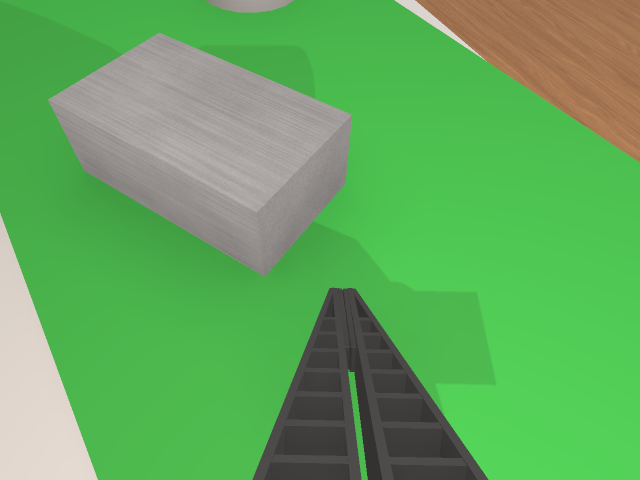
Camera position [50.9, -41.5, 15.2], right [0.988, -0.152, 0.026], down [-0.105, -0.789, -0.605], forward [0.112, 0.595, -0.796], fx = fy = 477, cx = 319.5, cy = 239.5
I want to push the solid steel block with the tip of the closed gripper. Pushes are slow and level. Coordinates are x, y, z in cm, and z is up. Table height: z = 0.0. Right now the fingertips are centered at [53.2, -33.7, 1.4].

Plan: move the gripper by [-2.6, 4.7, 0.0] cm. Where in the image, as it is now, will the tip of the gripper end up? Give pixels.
[254, 201]

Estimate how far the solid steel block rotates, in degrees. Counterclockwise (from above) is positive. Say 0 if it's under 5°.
0
